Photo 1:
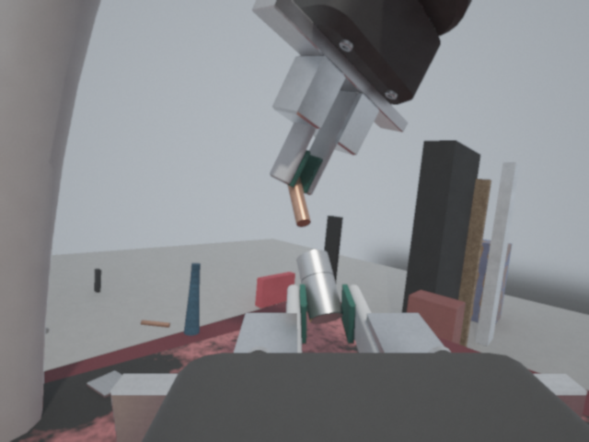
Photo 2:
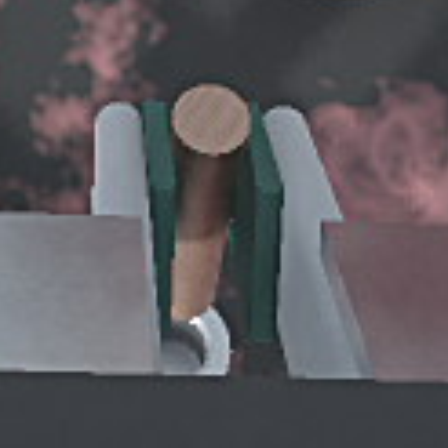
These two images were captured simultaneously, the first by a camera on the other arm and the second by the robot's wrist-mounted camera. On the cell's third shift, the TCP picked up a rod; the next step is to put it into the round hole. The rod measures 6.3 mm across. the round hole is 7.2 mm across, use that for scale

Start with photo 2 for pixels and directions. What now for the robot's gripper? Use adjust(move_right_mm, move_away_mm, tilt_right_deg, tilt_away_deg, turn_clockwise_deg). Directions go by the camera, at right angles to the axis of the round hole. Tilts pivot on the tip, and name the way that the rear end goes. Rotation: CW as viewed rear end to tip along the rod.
adjust(0.1, 0.0, 0, 0, 0)

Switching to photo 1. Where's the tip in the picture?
x=303, y=223

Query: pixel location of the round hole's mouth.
x=312, y=257

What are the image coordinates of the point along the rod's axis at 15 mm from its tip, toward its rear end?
x=296, y=194

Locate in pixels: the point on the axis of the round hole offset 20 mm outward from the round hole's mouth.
x=301, y=214

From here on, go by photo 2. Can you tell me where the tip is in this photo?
x=183, y=289

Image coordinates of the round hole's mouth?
x=175, y=345

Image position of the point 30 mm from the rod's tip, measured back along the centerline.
x=206, y=149

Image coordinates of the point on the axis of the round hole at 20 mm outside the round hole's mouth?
x=187, y=272

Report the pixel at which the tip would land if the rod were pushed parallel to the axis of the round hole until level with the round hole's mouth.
x=174, y=345

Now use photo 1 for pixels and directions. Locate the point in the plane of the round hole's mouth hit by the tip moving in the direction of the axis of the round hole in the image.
x=311, y=257
